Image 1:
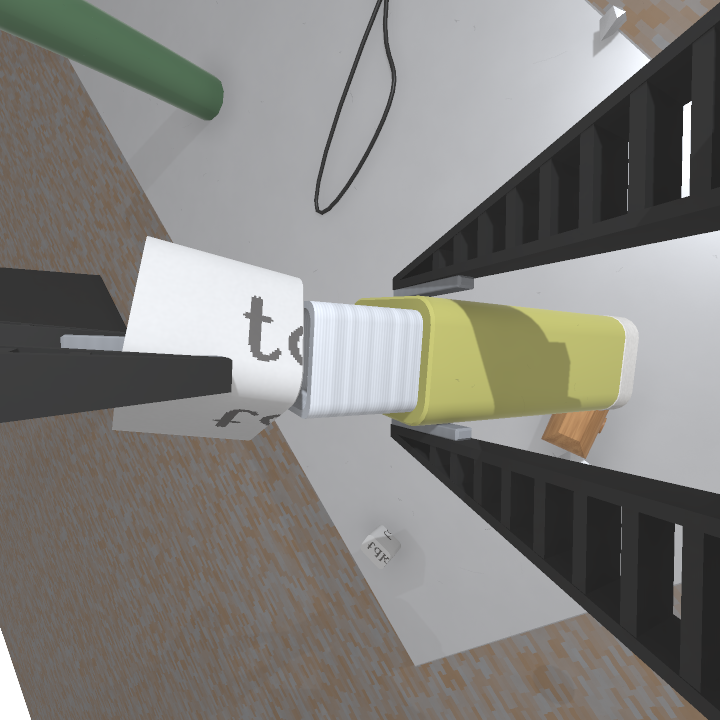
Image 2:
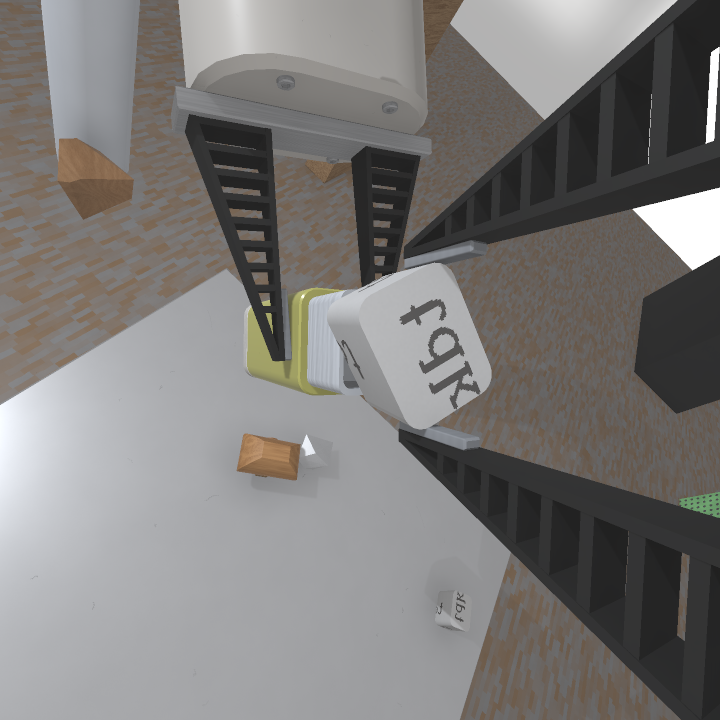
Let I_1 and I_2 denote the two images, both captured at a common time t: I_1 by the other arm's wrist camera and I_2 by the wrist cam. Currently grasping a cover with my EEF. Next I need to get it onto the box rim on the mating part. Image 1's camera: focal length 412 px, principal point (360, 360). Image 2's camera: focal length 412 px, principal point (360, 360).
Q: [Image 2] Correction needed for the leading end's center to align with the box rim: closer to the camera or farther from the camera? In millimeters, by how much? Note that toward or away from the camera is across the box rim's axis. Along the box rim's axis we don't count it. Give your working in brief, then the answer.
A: Image 2: leading end at (384, 341), box rim at (373, 343)
Image 1: leading end at (272, 364), box rim at (284, 354)
Let g be the gap along the axis, d the offset away from image 2's camera, and s the offset downward in image 2
s ≈ -0.5 mm
In image 2 it looks 3.1 mm out along the axis: 0.51 g + 0.86 d = 3.1
In image 1 it looks 2.3 mm out along the axis: 0.94 g + 0.03 d + 0.33 s = 2.3
Solving: g = 2.6 mm, d = 2.1 mm
Answer: closer, 2.1 mm
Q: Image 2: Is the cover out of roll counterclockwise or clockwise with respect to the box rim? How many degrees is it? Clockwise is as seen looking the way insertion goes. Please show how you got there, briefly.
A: Across its leading end, its midline runs from (359, 288) to (407, 391)
Matched to the box rim, that would run from (387, 282) to (381, 399)
So it's rolled about 29° counterclockwise
Answer: counterclockwise, 29°
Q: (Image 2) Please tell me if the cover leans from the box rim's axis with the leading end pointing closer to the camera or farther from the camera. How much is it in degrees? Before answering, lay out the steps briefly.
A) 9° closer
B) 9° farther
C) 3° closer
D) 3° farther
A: If it were straight, the cover would be seen about 32° from end-on
It's seen about 23° from end-on
Its back end leans 32 - 23 = 9° closer to the camera, so its leading end points farther from the camera
Answer: B
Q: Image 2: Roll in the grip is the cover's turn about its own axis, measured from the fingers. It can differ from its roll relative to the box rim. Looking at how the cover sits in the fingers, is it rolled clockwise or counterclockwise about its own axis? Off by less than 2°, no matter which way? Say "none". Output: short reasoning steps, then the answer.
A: Across its leading end, its midline runs from (359, 288) to (407, 391)
Square in the fingers, that would run from (387, 282) to (382, 399)
So it's rolled about 29° counterclockwise
Answer: counterclockwise
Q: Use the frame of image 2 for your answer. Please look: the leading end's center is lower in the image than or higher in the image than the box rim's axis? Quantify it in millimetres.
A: higher, 0.5 mm
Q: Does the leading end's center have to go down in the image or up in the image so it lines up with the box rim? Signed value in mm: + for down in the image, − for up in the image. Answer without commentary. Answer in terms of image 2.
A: 0.5
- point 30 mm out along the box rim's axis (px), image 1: (113, 351)
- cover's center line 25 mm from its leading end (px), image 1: (132, 341)
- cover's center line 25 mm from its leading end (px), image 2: (428, 347)
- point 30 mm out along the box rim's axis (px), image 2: (442, 344)
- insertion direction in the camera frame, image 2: [-0.48, -0.05, 0.88]
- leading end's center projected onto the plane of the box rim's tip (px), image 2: (380, 341)
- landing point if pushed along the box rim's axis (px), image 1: (284, 364)
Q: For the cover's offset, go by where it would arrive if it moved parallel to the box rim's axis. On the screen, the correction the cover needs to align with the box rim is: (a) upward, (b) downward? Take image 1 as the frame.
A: (a) upward
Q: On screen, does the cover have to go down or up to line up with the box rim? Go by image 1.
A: Up
